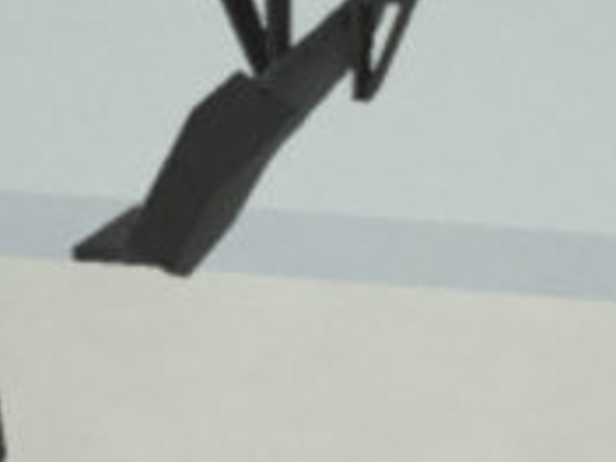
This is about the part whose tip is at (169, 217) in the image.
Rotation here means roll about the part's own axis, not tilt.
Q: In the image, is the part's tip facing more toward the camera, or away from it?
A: Toward
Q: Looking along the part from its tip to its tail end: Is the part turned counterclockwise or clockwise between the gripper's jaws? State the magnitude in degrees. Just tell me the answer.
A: 30 degrees clockwise
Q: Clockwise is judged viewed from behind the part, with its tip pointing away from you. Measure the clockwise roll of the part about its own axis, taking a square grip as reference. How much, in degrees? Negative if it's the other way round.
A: -30
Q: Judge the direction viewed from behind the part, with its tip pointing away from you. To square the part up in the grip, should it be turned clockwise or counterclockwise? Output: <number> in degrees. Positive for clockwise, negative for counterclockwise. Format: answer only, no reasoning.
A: +30
